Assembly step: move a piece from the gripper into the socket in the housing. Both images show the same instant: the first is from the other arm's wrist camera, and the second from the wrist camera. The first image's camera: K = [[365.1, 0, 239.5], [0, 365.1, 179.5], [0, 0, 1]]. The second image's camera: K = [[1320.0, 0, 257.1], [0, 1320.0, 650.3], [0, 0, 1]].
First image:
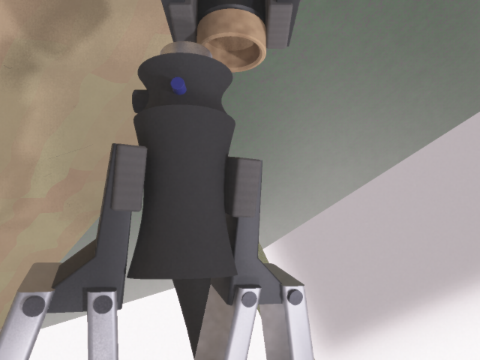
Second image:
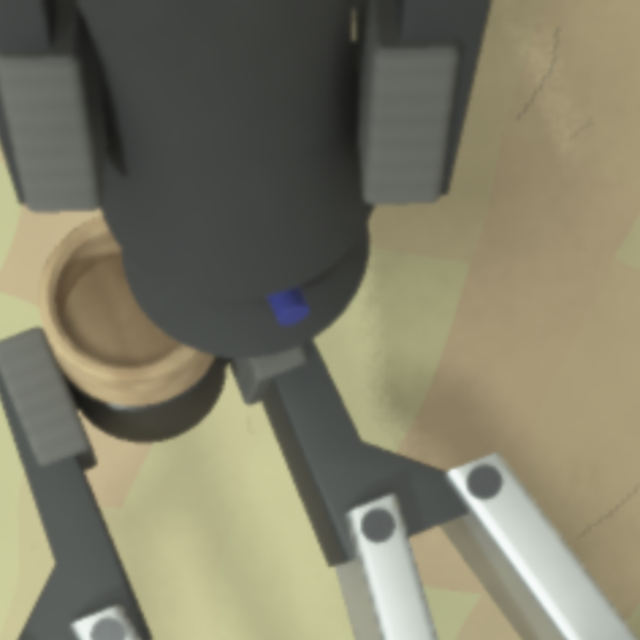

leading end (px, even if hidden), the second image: (248, 275)
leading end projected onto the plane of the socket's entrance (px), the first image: (186, 45)

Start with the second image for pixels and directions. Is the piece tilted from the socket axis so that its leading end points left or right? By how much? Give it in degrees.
1.4° right

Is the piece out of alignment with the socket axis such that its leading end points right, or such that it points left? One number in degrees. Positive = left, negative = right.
-1.4

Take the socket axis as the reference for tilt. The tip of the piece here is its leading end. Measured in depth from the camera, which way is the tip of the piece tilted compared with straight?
Toward the camera
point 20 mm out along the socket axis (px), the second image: (108, 208)
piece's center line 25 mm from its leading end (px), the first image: (185, 131)
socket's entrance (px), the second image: (128, 292)
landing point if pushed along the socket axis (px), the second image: (248, 288)
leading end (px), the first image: (186, 55)
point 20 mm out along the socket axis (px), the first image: (231, 111)
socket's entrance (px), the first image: (231, 55)
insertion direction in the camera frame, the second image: [0.01, 0.20, 0.98]
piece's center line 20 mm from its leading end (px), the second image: (239, 182)
